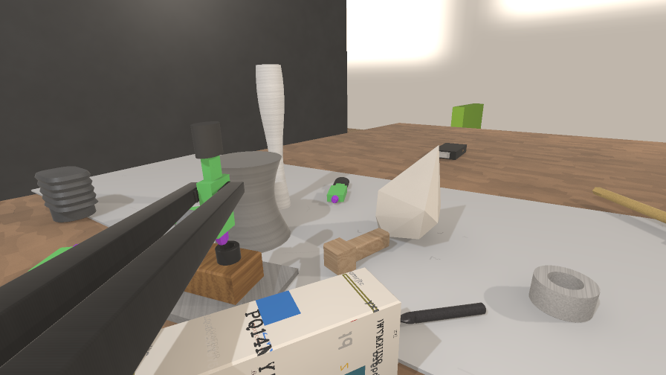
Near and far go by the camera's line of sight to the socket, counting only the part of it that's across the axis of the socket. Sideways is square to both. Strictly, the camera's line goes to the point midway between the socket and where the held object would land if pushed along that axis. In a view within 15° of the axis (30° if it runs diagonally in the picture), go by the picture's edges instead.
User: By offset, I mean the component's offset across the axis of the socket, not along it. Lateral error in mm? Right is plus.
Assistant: -2 mm

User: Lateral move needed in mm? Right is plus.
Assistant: 2 mm
